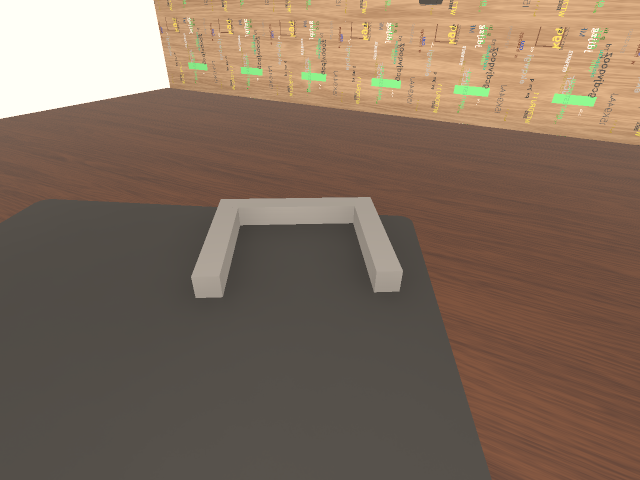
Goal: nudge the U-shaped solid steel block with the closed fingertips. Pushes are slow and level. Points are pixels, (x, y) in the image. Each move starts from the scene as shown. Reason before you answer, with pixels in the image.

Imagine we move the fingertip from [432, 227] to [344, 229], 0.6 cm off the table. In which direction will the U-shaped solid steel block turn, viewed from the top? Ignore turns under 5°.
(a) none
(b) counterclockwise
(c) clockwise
Center of mass: [297, 229]
Looking along the push, its line passes 0.2 cm right of the center of mass.
That leaves almost no lever to turn it.
Answer: a

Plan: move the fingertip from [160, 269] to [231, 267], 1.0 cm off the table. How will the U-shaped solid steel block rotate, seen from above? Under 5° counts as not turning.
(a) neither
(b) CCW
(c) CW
Center of mass: [297, 229]
Looking along the push, its line passes 5.1 cm right of the center of mass.
Pushing on the right turns it counterclockwise.
Answer: b
